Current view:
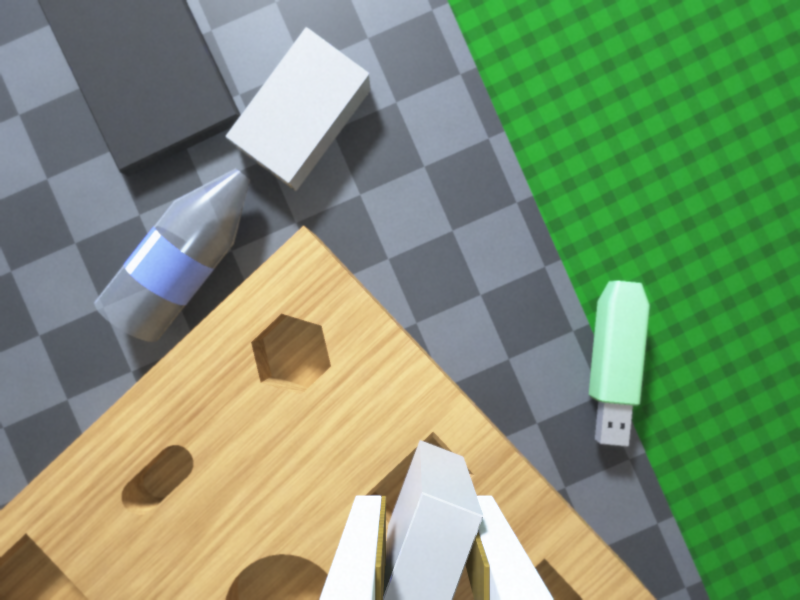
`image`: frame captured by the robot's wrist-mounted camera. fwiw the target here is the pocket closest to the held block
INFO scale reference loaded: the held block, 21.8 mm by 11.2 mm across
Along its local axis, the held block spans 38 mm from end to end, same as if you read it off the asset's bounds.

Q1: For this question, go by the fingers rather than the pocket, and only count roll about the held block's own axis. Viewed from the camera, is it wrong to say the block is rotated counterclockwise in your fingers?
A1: Yes

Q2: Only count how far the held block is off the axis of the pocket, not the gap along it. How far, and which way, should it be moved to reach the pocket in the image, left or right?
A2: 2.1 mm left

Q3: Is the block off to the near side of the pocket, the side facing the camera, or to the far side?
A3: near

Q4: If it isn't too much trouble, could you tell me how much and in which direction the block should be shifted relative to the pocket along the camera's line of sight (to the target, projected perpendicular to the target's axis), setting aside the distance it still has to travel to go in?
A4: 2.4 mm away from the camera

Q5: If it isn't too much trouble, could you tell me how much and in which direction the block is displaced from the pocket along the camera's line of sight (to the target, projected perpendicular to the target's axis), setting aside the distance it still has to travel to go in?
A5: 2.4 mm toward the camera

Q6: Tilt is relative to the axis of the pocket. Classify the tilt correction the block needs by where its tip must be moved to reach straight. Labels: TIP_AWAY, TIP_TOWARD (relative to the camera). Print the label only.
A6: TIP_TOWARD

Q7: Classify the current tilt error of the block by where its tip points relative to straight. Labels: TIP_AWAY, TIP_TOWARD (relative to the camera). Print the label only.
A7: TIP_AWAY

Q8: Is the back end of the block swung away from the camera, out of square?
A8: No

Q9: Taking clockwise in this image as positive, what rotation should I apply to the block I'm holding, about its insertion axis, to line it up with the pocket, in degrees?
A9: +26°

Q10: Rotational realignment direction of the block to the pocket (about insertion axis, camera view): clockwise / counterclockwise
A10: clockwise
